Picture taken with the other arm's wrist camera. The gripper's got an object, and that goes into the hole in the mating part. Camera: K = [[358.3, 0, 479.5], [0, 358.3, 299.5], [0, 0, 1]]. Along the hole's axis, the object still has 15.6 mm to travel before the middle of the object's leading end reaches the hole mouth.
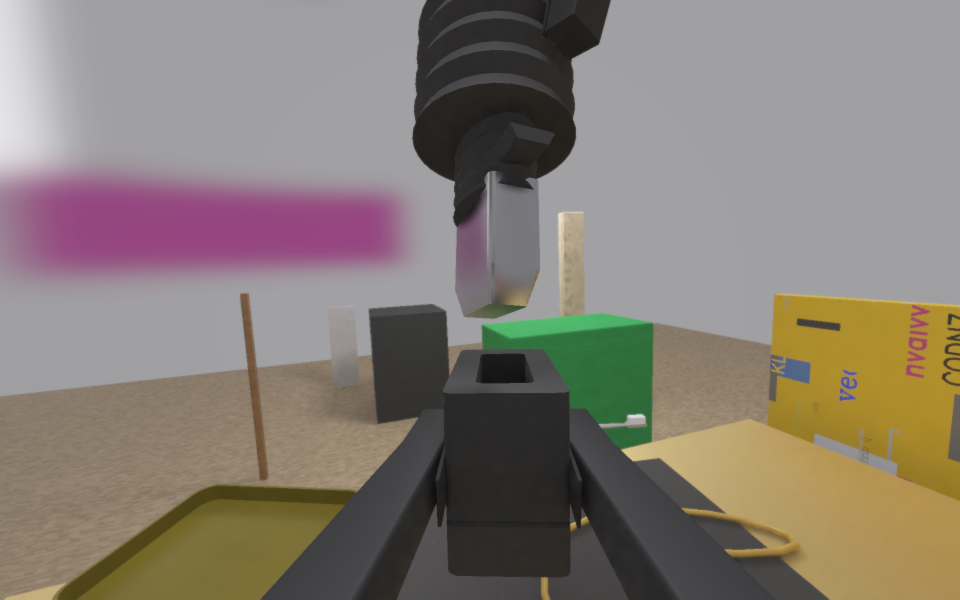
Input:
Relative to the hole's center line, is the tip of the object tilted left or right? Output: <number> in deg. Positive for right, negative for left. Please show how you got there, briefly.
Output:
Tip at (492, 312)
50 mm back along its center line: (493, 141)
If it were straight, that would be at (488, 115)
The difference has a component of 3.8 px right
At about 3.69 px/mm, that's 3.8 / 3.69 = 1.0 mm
Its tail end leans asin(1.0 / 50) = 1° that way, so its tip points left
=> -1
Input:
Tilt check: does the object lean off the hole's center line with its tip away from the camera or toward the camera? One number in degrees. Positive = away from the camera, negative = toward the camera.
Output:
-15
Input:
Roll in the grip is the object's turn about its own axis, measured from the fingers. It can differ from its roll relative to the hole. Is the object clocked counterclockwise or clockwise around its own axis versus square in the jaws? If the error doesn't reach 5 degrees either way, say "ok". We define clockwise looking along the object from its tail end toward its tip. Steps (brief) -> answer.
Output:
Across its tip, its midline runs from (474, 311) to (509, 313)
Square in the fingers, that would run from (478, 310) to (505, 314)
So it's rolled about 22° clockwise
=> Clockwise
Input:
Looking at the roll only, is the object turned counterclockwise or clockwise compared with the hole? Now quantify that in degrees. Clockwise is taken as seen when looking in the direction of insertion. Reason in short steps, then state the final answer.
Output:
Across its tip, its midline runs from (474, 311) to (509, 313)
Matched to the hole, that would run from (473, 312) to (511, 312)
So it's rolled about 21° counterclockwise
=> 21 degrees counterclockwise
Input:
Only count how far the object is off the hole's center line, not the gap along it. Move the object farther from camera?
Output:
Yes
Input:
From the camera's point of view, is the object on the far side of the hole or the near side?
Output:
The near side
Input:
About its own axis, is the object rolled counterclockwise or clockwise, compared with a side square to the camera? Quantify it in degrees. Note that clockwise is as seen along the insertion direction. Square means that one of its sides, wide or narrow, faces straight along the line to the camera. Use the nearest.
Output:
20 degrees counterclockwise
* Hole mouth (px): (503, 366)
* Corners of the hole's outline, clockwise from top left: (481, 353), (524, 353), (535, 383), (475, 383)
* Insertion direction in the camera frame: [0.02, 1.00, 0.07]
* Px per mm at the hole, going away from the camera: 0.9
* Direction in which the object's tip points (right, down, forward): [-0.01, 0.98, -0.20]
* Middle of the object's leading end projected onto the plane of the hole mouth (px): (493, 370)
